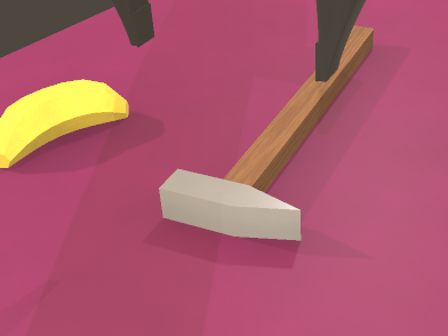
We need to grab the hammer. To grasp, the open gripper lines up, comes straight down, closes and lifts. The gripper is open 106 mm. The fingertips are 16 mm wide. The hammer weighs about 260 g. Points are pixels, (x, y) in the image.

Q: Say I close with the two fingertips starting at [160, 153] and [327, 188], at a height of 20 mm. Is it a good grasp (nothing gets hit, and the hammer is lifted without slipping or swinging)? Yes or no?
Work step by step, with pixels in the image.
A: Way in: clear.
Between the pads: nothing. They close 3 mm to the side of it.
Answer: No
